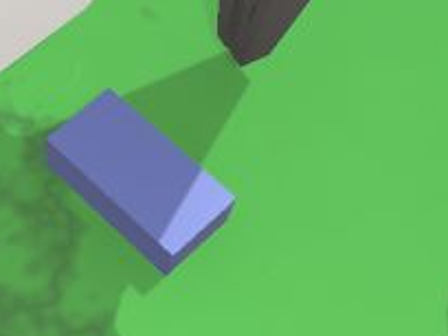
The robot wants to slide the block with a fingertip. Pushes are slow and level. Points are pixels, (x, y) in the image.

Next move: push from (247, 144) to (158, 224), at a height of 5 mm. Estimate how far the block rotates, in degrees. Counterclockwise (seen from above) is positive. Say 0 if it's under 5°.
-42
